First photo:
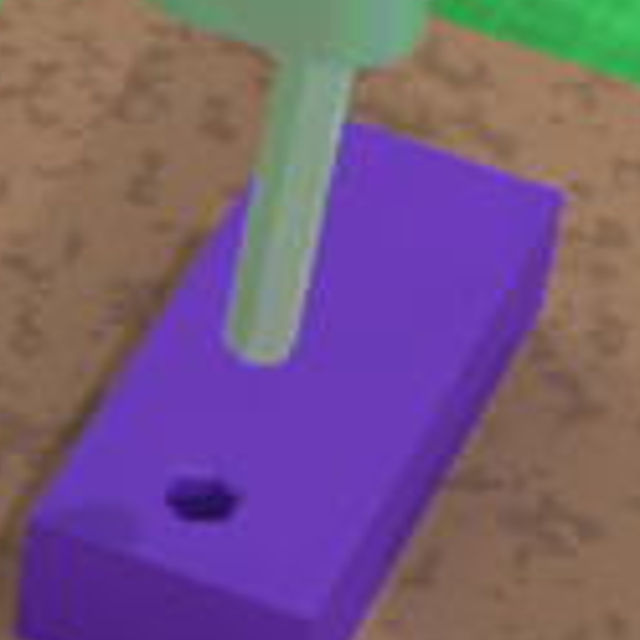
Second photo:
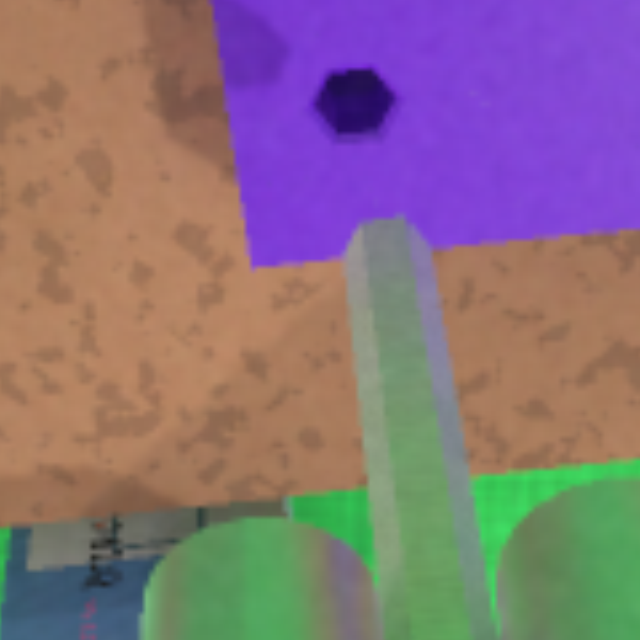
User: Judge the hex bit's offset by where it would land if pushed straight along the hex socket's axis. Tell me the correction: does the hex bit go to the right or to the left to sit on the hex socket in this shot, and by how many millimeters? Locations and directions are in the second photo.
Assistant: To the left, 1 millimeter
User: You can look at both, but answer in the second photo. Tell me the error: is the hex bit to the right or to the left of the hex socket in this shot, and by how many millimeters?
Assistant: To the right, 1 millimeter
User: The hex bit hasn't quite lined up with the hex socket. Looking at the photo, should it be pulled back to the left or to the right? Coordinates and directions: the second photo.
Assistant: It should be pulled back to the left.
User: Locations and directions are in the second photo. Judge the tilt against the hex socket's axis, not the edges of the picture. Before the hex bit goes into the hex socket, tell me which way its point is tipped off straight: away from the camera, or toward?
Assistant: Toward
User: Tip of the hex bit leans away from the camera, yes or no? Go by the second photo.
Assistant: No
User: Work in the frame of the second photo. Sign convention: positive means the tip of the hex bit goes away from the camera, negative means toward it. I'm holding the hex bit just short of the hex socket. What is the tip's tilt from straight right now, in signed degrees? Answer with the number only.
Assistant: -2
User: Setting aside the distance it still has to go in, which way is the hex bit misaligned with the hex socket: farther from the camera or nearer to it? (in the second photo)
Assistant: Farther
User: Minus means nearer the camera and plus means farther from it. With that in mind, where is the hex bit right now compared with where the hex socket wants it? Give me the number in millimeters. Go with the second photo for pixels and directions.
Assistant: +3 mm
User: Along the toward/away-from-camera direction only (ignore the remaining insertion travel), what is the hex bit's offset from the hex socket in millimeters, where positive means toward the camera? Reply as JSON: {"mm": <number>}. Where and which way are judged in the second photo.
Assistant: {"mm": -3}
